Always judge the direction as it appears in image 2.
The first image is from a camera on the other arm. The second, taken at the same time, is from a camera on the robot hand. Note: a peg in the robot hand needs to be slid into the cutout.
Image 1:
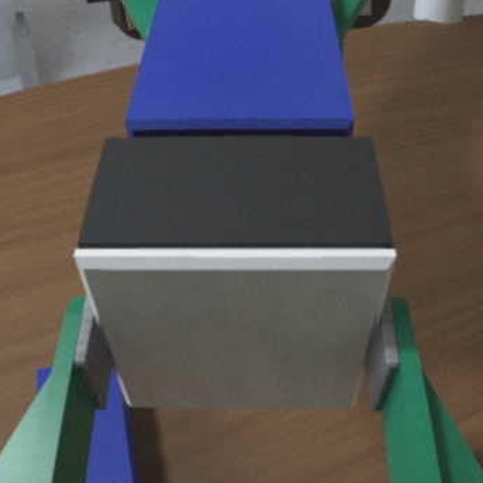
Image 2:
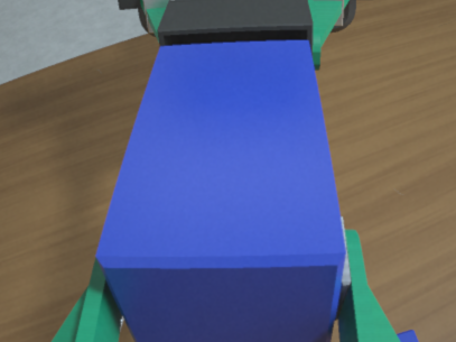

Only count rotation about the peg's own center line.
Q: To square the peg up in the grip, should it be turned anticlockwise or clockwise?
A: clockwise

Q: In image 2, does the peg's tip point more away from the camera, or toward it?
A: away

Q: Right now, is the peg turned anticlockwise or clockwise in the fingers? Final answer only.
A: anticlockwise
